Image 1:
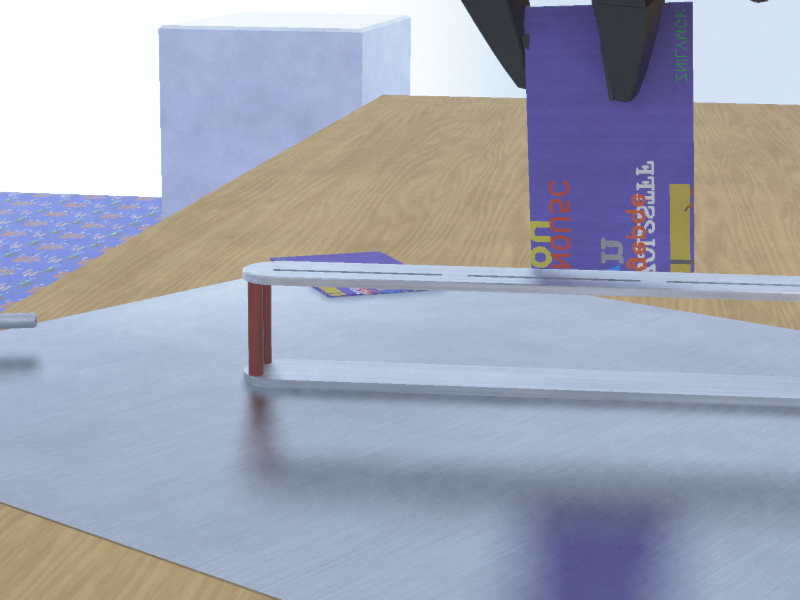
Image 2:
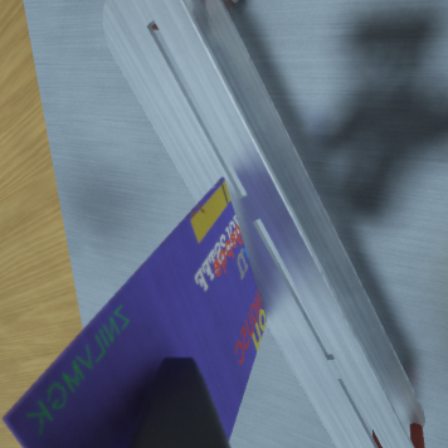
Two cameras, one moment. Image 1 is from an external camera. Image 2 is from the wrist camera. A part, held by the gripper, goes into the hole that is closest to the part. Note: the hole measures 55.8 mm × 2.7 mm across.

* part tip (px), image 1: (611, 270)
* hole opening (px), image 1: (553, 278)
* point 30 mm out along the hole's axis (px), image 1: (556, 186)
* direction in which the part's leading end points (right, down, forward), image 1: [0.05, 0.97, 0.23]
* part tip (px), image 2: (246, 254)
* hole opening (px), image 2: (295, 293)
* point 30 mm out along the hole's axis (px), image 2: (275, 353)
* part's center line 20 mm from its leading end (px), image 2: (229, 289)
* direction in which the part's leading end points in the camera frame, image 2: [0.39, -0.48, 0.78]
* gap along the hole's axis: 1.6 mm
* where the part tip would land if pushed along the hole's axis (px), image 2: (247, 252)
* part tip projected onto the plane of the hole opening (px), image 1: (611, 275)

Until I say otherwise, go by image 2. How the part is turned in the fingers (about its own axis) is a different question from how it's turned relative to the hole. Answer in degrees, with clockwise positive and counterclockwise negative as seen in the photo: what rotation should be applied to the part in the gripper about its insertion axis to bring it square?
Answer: +19°

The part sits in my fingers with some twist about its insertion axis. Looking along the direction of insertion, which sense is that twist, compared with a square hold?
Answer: Counterclockwise

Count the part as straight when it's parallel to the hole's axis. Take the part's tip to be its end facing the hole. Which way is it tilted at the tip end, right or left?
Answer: left

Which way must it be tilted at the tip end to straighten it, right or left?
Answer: right

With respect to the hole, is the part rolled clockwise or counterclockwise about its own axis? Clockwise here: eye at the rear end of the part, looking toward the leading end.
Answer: clockwise

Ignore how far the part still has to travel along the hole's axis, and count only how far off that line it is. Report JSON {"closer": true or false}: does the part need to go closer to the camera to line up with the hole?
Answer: {"closer": false}

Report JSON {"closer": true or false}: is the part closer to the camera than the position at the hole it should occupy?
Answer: {"closer": true}

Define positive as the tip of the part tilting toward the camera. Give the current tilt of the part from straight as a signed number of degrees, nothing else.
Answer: 2

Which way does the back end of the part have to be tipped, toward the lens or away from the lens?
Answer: Toward the lens

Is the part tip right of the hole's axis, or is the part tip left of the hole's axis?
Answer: left

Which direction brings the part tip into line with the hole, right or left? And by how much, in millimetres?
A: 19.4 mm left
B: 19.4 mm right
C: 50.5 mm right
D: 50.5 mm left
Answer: B

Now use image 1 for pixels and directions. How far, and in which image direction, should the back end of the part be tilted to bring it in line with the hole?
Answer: 3° to the right
